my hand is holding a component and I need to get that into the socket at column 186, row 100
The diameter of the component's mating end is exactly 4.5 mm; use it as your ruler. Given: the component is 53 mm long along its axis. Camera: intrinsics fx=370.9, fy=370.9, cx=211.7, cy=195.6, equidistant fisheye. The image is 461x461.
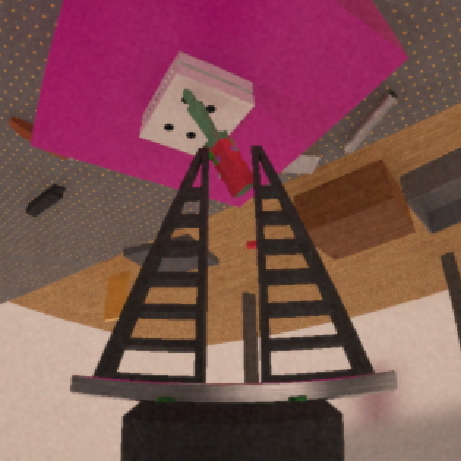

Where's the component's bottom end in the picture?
(185, 90)
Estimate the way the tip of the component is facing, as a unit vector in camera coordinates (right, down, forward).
[-0.47, -0.84, 0.27]
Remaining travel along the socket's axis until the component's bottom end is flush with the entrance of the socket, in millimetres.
1 mm
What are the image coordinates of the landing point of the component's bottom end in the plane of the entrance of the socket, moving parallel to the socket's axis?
(185, 89)
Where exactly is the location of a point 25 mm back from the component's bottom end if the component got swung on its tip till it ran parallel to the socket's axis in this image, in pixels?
(182, 130)
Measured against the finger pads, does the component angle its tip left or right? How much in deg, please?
27° left
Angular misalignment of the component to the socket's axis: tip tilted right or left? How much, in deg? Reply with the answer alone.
29° left
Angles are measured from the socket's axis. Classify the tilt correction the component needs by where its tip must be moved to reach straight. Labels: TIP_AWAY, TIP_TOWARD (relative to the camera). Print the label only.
TIP_AWAY
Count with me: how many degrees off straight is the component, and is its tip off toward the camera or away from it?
12 degrees, toward the camera.
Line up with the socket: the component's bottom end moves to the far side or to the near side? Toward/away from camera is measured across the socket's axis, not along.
Far side
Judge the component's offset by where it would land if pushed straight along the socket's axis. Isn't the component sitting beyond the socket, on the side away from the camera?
No
